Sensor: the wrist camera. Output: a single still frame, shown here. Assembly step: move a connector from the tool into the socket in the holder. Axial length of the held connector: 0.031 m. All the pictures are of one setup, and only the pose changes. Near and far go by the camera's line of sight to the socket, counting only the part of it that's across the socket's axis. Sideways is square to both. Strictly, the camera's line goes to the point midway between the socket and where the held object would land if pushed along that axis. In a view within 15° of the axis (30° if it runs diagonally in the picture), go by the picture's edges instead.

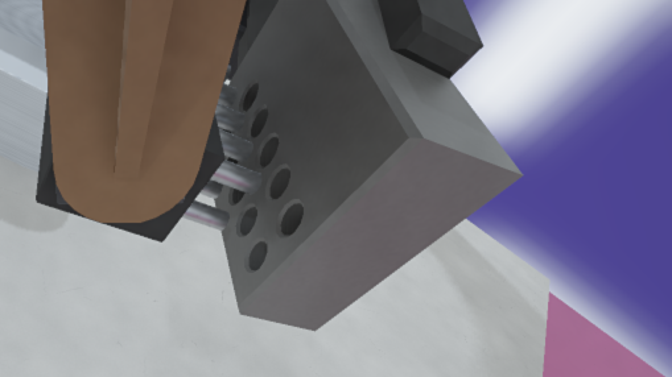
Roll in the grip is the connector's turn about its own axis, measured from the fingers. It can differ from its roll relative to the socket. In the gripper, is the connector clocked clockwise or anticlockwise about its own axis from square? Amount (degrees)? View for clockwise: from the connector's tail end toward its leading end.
0°
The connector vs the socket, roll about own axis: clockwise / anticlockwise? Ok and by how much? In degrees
0°
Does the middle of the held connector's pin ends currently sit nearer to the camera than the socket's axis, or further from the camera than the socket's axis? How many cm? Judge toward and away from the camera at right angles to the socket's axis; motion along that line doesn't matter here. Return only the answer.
0.67 cm further
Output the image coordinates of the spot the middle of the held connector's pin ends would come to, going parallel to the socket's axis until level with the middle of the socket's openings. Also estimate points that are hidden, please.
(241, 148)

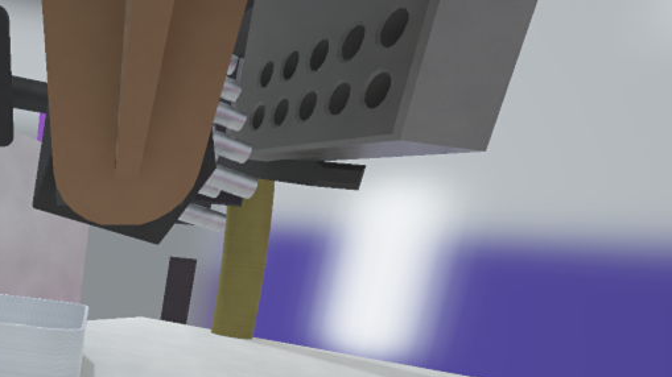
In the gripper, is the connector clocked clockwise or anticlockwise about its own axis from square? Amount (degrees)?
5° clockwise
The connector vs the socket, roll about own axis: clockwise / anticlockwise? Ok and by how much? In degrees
44° clockwise
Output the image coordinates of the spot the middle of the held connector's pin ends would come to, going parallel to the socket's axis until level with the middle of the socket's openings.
(298, 149)

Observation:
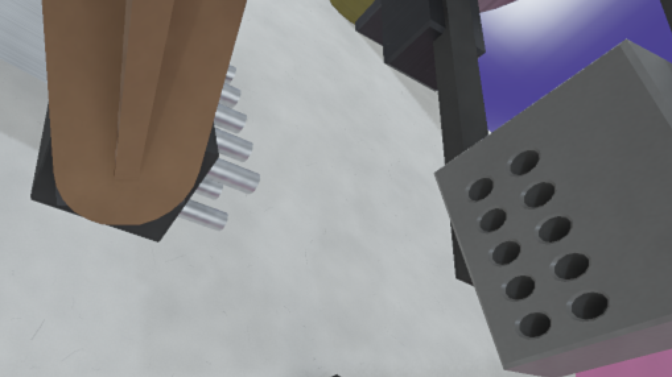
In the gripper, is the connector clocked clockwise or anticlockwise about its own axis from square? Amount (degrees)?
0°
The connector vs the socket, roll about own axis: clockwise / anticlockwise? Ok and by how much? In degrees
9° anticlockwise
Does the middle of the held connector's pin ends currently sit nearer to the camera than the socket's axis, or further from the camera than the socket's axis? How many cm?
1.31 cm further
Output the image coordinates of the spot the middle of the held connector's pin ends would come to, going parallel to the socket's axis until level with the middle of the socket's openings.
(469, 218)

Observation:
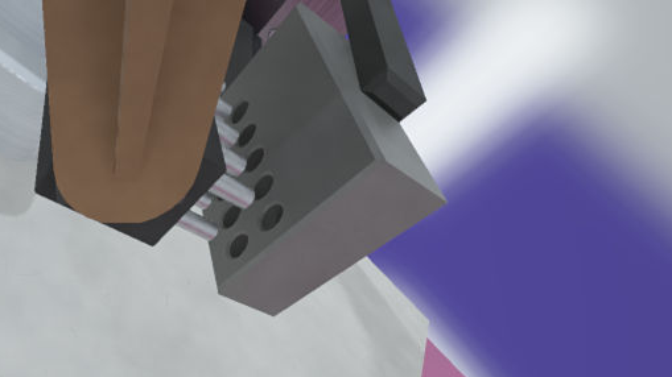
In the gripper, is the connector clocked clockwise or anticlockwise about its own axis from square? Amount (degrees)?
0°
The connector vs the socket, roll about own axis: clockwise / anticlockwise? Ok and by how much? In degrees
0°
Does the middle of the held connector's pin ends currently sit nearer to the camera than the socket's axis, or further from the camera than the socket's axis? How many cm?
0.51 cm nearer
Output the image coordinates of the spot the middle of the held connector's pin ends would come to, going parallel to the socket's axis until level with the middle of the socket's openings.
(252, 177)

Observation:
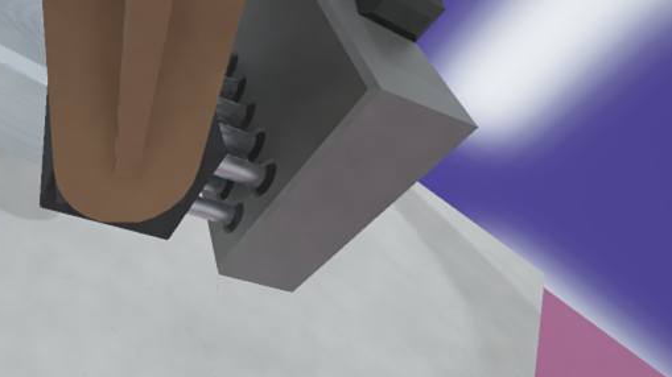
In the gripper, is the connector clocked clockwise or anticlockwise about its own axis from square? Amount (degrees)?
0°
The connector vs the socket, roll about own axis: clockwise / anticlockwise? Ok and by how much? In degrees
0°
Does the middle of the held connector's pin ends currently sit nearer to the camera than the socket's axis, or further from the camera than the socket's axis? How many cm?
0.00 cm
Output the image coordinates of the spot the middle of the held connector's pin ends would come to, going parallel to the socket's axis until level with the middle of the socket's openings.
(231, 137)

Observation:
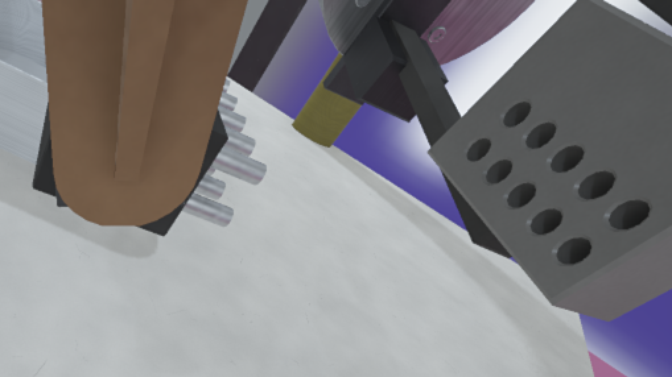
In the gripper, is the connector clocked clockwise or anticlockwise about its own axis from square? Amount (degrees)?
7° anticlockwise
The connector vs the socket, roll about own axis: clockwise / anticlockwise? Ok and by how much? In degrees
3° anticlockwise
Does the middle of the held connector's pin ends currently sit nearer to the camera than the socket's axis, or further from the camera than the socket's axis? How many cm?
0.46 cm further
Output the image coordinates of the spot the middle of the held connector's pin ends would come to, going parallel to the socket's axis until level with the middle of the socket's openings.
(475, 228)
